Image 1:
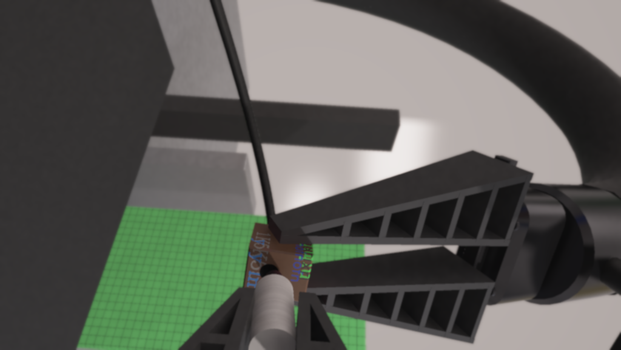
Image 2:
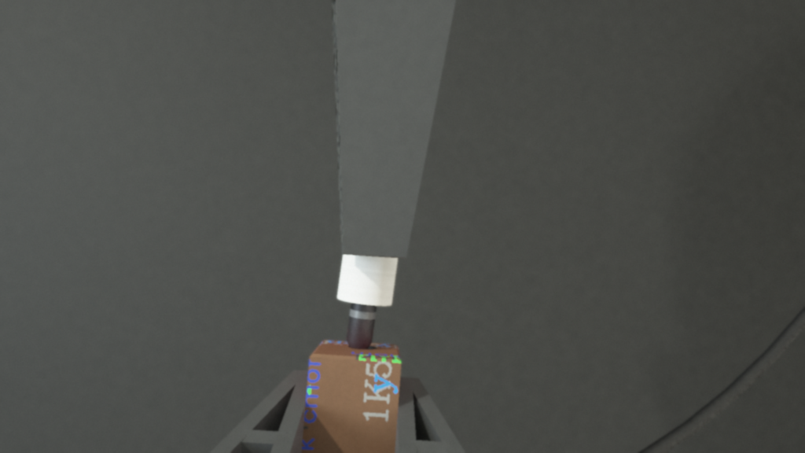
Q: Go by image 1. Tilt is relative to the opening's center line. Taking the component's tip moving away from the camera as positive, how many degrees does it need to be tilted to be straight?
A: -3°
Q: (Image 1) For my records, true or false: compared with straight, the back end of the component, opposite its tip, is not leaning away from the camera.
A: True
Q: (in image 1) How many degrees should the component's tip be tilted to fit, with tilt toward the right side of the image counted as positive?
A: 3°
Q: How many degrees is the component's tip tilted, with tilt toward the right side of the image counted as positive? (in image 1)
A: -3°
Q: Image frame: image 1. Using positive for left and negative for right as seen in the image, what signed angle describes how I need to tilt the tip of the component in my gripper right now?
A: -3°
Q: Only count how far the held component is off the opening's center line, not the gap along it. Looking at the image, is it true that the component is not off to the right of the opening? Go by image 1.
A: No
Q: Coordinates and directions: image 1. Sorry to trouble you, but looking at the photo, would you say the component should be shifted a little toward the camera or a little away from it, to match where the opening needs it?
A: toward
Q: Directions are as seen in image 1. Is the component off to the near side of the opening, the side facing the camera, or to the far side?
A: far
